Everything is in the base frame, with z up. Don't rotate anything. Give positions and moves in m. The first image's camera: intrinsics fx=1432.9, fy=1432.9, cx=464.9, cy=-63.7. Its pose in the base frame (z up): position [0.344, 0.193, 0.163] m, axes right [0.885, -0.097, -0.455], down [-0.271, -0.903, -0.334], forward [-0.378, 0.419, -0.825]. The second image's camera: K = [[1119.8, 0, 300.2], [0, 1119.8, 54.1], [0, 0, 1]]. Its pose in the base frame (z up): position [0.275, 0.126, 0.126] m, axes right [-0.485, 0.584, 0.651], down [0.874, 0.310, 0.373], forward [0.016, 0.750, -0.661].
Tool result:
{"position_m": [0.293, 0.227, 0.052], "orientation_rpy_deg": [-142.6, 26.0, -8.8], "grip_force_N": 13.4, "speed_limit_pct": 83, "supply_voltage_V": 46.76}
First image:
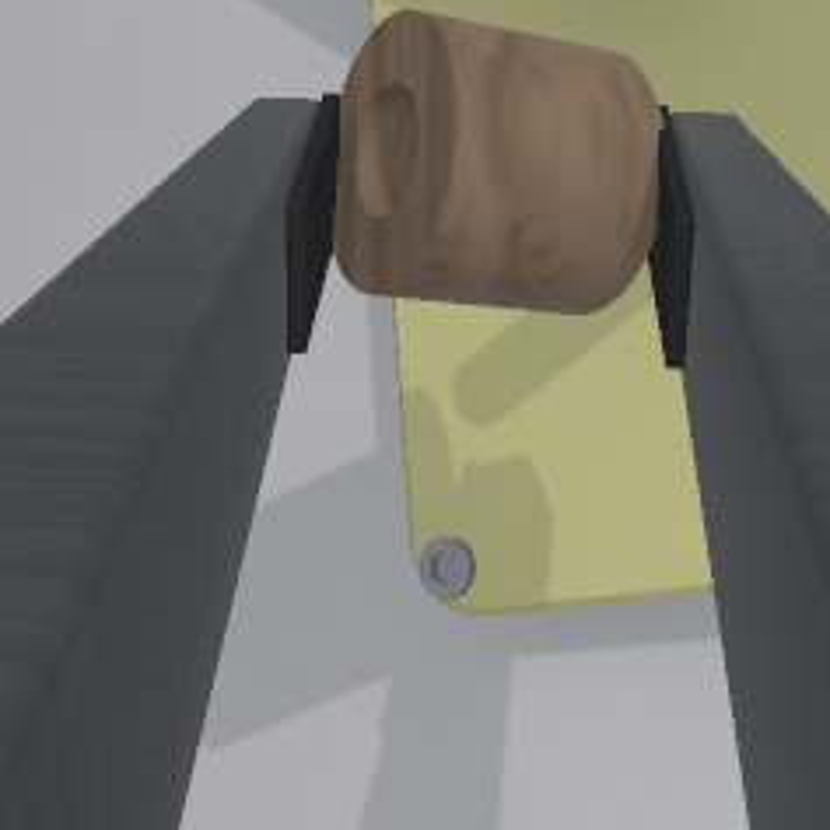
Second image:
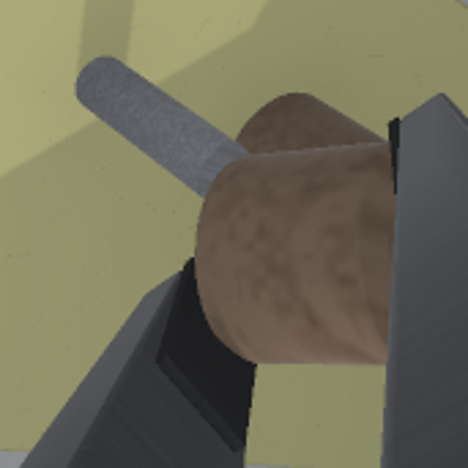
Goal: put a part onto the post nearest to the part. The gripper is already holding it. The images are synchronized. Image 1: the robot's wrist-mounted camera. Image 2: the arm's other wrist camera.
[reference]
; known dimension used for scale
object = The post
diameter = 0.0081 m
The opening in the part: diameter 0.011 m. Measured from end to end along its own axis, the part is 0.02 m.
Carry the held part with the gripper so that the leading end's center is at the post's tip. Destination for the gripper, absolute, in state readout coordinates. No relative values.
[0.288, 0.231, 0.038]
